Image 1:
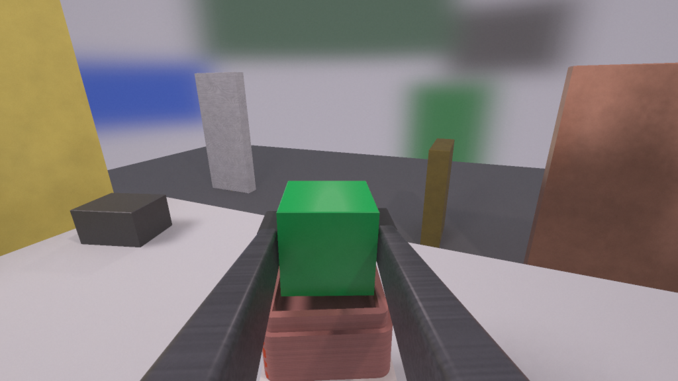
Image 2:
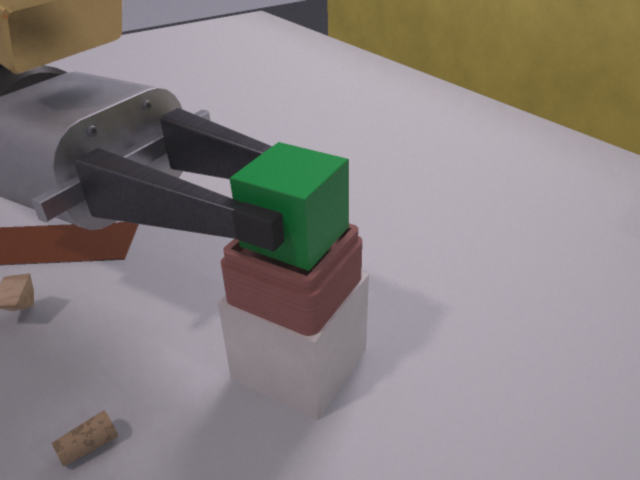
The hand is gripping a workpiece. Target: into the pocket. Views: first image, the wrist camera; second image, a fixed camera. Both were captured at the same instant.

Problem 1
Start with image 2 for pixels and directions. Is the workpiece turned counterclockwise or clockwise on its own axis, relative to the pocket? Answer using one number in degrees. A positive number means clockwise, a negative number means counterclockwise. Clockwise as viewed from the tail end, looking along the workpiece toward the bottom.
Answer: 0
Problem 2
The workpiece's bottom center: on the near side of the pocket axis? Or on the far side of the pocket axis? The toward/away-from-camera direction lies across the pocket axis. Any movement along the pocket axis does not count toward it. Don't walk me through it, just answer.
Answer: Near side
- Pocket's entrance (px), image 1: [325, 276]
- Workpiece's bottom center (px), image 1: [327, 269]
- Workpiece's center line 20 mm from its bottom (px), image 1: [327, 227]
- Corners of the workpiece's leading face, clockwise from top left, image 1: [290, 248], [362, 248], [373, 296], [281, 297]
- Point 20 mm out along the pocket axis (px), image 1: [324, 234]
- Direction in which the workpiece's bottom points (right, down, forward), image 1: [-0.01, 0.94, 0.34]
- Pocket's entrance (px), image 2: [292, 238]
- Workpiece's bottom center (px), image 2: [295, 236]
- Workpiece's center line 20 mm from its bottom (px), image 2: [292, 198]
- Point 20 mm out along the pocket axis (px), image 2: [289, 199]
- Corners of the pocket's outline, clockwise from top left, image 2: [230, 248], [280, 206], [351, 228], [307, 276]
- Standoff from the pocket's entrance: 2.0 mm
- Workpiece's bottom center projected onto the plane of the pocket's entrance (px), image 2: [295, 240]
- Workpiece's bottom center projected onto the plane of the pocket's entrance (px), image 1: [327, 273]
